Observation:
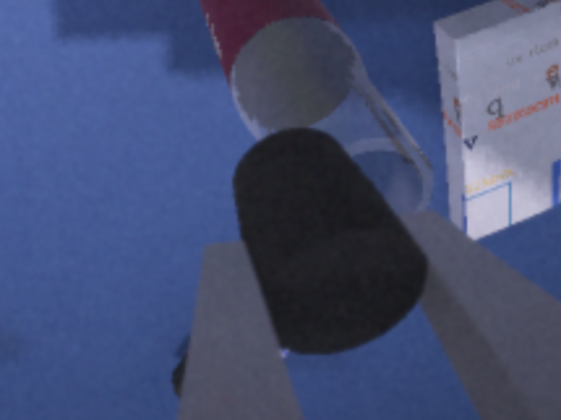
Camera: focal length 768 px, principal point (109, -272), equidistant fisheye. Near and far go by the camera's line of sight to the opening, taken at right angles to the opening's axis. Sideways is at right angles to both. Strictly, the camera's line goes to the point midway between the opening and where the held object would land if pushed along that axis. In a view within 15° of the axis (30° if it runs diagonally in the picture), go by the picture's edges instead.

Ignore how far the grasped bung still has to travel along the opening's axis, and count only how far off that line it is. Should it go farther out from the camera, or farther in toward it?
Farther out from the camera, 11.9 mm.
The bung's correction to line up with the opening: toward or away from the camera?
Away
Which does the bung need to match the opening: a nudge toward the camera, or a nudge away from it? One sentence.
It needs a nudge away from the camera.
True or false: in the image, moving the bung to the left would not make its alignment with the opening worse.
False
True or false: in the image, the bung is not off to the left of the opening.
False
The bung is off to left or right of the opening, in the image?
Left
